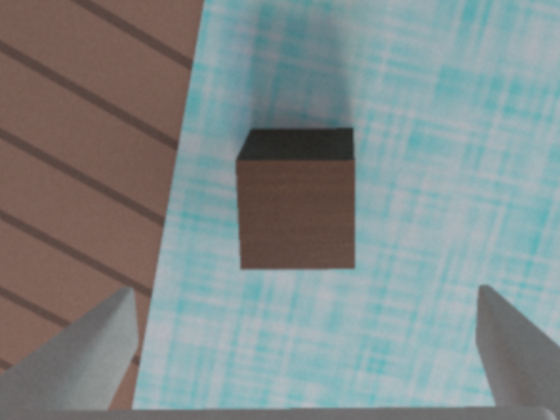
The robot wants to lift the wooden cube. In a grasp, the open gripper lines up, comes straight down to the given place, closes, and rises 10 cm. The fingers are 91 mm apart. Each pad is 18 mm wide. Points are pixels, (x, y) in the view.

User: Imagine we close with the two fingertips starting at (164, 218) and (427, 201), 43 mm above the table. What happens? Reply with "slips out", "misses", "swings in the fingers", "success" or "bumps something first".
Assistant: misses
